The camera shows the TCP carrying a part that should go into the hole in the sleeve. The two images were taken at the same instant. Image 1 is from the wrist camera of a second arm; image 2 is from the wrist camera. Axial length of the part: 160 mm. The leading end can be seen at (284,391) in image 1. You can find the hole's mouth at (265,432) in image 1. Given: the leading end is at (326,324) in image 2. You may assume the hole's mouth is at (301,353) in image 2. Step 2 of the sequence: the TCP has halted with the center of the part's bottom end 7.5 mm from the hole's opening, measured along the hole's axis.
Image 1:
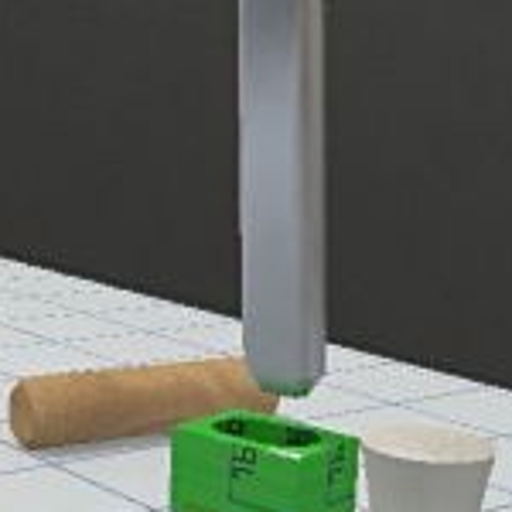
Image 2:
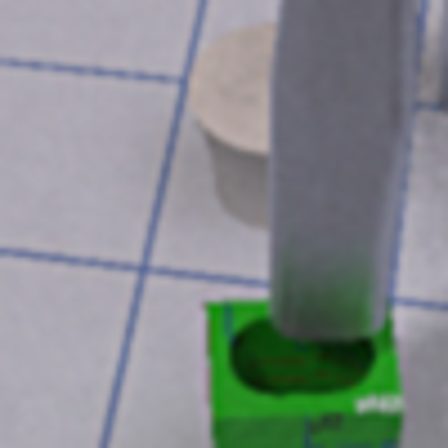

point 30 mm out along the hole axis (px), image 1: (275,252)
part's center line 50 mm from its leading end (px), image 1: (282,84)
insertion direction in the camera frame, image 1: [-0.05, 0.99, 0.14]
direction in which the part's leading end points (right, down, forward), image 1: [0.02, 0.97, 0.22]
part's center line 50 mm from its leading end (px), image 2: (340,130)
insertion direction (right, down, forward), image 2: [0.07, 0.63, 0.78]
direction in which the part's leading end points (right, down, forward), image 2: [0.07, 0.54, 0.84]
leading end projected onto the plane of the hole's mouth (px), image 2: (325,352)
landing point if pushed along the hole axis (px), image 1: (282,436)
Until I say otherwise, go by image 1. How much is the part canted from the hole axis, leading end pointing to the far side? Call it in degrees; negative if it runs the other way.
5
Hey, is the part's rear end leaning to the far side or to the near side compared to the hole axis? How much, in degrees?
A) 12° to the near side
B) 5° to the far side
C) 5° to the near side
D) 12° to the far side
C
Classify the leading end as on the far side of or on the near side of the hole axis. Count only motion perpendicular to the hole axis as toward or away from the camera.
near side
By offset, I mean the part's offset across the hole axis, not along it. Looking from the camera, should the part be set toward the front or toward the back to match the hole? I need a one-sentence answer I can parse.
It should be set toward the back.
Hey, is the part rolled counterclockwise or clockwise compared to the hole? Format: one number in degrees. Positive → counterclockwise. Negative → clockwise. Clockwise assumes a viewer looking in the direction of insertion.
-2
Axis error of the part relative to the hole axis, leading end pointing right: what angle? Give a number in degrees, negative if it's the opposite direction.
4
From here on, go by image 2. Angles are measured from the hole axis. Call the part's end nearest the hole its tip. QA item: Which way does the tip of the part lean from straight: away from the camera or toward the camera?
The tip leans 6° away from the camera.
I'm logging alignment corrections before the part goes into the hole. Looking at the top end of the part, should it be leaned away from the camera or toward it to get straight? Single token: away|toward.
away
